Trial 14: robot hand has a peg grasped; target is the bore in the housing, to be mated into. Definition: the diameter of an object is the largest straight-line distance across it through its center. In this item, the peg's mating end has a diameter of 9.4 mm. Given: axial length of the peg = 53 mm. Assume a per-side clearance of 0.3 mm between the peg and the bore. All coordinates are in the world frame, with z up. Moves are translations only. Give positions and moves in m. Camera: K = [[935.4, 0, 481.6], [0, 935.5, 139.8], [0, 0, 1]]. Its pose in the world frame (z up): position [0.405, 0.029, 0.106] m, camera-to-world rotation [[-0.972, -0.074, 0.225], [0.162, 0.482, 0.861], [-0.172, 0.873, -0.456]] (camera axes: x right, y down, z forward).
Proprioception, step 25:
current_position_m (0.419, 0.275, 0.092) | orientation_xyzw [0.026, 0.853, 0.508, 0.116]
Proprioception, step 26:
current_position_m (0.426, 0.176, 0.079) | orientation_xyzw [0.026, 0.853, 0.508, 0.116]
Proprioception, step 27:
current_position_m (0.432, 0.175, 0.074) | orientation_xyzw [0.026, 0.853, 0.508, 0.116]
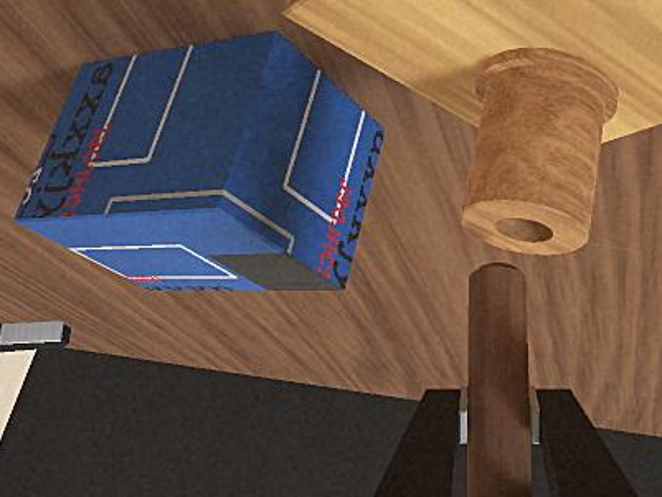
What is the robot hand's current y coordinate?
0.175
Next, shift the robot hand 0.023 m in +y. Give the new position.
(0.432, 0.198, 0.074)
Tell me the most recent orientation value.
[0.026, 0.853, 0.508, 0.116]
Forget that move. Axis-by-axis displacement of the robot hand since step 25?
(0.013, -0.100, -0.018)
